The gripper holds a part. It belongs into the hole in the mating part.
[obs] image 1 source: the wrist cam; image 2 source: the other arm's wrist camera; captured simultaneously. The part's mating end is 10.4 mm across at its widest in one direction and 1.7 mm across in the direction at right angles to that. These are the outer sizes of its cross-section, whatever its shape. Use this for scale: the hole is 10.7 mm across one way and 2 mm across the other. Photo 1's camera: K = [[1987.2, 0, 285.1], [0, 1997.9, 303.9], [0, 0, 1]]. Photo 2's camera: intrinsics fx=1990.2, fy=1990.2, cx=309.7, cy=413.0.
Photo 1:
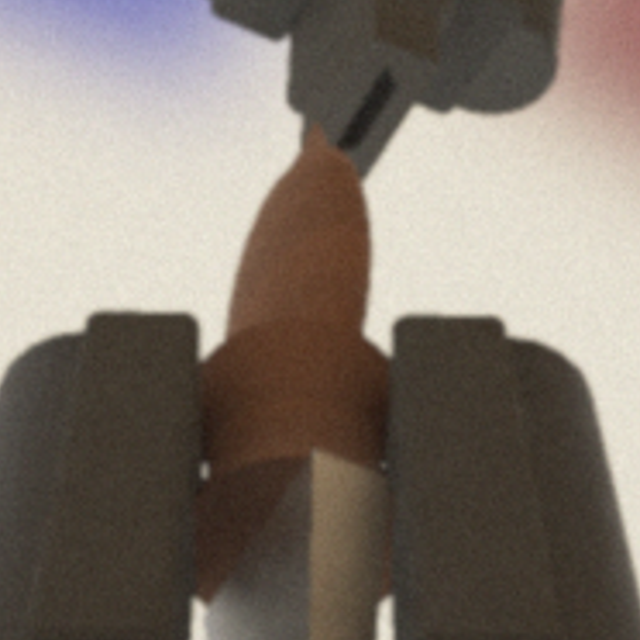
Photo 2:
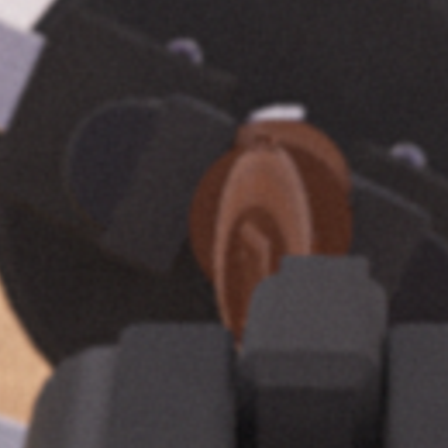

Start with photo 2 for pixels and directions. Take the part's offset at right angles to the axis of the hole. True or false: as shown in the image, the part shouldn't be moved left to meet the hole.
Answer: True
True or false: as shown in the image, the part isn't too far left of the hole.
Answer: False
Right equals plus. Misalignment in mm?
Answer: -6.2 mm
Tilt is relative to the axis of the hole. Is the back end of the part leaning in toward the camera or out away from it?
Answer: away
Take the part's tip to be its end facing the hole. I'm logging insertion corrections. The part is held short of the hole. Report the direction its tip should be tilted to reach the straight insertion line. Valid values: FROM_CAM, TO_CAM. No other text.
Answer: FROM_CAM
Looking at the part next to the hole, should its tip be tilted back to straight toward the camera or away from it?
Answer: Its tip should be tilted back away from the camera.
